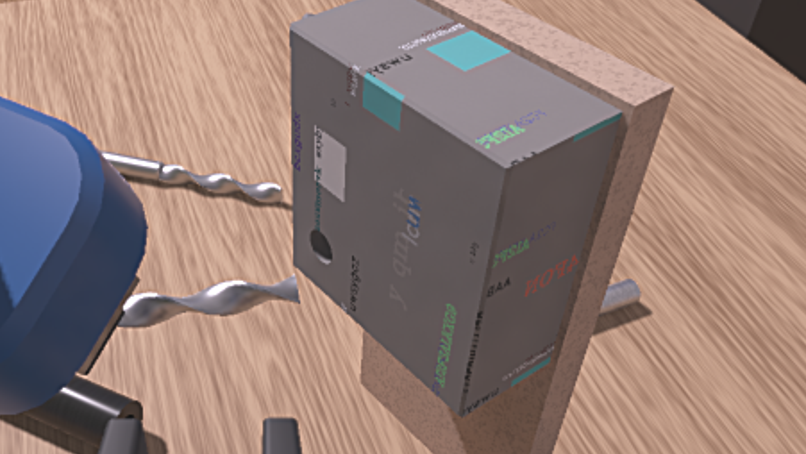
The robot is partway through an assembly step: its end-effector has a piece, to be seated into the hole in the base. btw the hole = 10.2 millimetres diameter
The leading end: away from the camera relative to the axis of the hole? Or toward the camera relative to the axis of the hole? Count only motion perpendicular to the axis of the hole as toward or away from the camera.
away
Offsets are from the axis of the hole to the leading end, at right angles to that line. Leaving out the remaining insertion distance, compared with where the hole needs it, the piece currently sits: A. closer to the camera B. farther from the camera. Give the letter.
B
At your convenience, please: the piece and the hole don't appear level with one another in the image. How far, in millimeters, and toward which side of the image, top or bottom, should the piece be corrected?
Toward the top, 7.7 mm
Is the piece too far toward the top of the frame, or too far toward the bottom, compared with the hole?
Too far toward the bottom
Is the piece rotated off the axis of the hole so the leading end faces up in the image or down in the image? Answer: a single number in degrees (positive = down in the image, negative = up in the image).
18
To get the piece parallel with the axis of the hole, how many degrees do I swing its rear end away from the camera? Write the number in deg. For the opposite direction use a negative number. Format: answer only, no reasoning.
-20
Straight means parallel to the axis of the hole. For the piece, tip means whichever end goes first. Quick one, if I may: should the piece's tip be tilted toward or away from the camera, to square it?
Away
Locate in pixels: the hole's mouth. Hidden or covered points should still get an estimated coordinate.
(320, 246)
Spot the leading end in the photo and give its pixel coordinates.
(297, 288)
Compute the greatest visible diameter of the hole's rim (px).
37
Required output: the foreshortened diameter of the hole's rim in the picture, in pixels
17
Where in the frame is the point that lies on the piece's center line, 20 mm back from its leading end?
(227, 298)
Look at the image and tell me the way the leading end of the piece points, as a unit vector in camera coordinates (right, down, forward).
[0.99, -0.14, 0.06]
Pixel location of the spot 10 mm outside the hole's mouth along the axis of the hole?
(291, 260)
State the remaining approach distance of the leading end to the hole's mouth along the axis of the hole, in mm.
8.6 mm
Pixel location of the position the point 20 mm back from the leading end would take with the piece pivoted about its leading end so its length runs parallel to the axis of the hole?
(238, 318)
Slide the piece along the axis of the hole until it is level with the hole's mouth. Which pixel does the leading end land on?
(321, 276)
